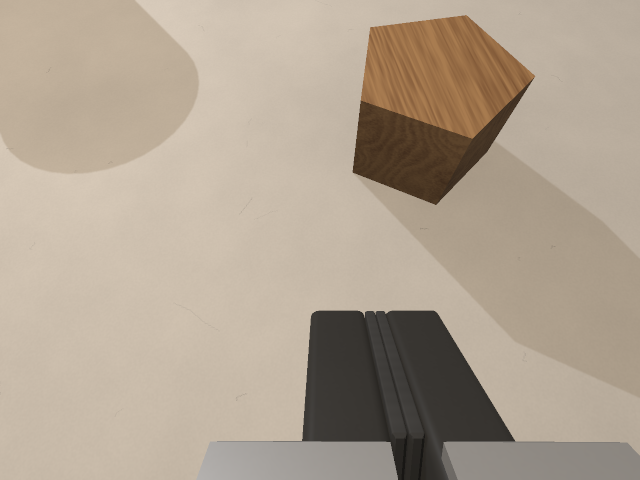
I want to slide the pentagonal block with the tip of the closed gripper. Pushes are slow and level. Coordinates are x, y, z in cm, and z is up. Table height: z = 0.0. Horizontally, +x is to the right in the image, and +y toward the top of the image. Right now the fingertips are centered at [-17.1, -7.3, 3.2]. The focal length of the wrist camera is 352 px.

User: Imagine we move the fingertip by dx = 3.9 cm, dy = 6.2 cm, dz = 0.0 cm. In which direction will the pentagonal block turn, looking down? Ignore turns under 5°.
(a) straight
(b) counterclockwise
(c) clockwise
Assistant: b

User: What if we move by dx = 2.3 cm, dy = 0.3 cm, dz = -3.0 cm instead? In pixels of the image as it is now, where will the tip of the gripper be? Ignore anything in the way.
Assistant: [433, 349]

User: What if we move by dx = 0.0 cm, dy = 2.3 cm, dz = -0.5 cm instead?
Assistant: [365, 256]

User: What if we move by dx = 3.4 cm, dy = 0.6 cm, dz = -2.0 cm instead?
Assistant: [479, 332]
